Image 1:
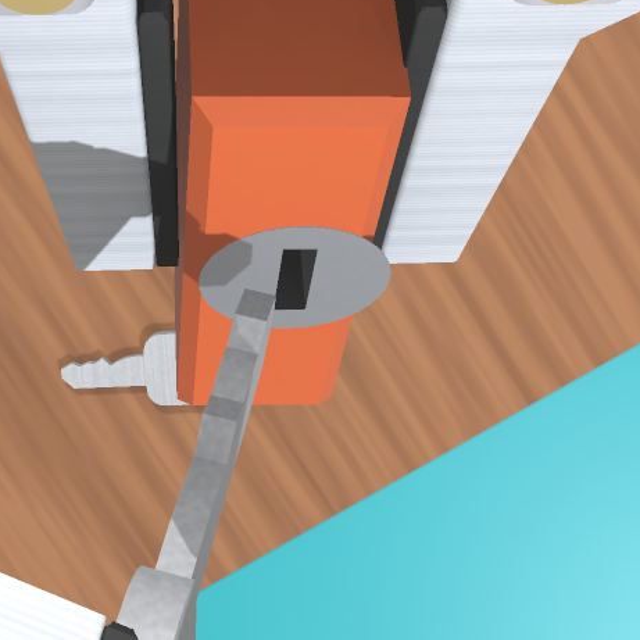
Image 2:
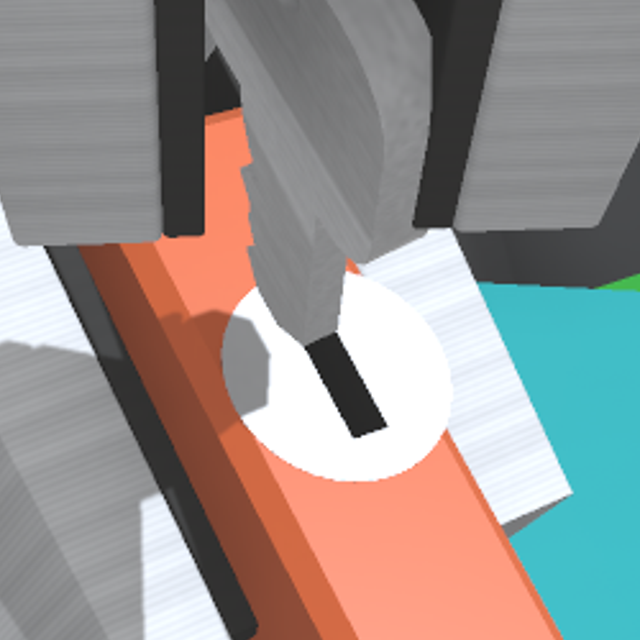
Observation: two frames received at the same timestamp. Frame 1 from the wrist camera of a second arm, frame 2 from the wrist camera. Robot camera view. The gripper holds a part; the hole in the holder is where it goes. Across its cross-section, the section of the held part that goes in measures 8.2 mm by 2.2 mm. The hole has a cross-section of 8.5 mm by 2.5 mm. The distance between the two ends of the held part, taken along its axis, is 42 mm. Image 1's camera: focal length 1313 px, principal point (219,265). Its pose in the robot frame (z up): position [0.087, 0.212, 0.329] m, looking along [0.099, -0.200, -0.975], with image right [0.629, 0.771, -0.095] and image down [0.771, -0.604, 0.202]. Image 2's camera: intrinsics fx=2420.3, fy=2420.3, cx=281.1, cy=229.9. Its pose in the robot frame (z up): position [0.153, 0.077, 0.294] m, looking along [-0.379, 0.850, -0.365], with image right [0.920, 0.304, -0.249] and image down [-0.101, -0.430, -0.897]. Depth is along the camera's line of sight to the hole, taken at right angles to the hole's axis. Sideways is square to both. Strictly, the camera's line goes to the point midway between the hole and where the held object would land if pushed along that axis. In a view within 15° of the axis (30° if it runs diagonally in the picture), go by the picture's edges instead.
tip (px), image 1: (259,301)
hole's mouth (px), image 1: (294,280)
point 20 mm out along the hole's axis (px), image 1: (315,538)
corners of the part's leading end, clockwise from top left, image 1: (244,288), (275,295), (273,313), (243,306)
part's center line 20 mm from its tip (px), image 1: (181,568)
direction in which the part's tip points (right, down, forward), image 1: [0.26, -0.81, 0.52]
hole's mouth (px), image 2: (337,372)
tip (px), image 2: (284,299)
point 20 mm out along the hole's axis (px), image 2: (454,190)
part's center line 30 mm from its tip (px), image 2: (303,44)
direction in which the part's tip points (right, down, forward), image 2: [-0.03, 0.42, 0.91]
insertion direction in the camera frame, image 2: [-0.29, 0.52, 0.80]
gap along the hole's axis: 4.0 mm
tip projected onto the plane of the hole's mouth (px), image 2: (264,333)
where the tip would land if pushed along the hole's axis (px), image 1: (256,252)
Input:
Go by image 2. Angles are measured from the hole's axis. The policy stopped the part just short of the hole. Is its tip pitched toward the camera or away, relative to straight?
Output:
Its tip is pitched away from the camera.
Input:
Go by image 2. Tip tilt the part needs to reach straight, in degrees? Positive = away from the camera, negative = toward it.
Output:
-14°
